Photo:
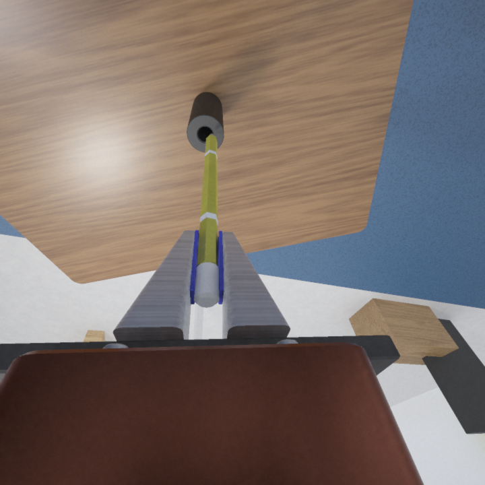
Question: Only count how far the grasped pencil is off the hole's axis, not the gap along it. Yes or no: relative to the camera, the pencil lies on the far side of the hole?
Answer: No
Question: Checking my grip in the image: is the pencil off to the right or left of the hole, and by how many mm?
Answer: Right, 4.3 mm
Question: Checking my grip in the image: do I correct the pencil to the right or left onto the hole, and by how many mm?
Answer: Left, 4.3 mm
